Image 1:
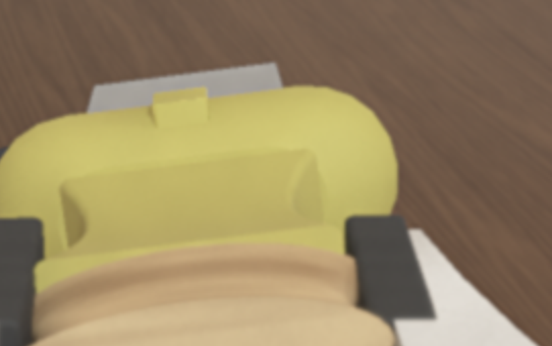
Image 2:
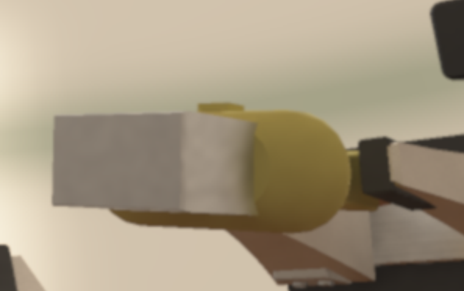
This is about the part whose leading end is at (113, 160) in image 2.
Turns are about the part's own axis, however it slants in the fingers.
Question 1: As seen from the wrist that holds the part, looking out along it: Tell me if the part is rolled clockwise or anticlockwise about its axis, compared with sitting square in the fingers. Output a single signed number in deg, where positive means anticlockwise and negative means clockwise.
7
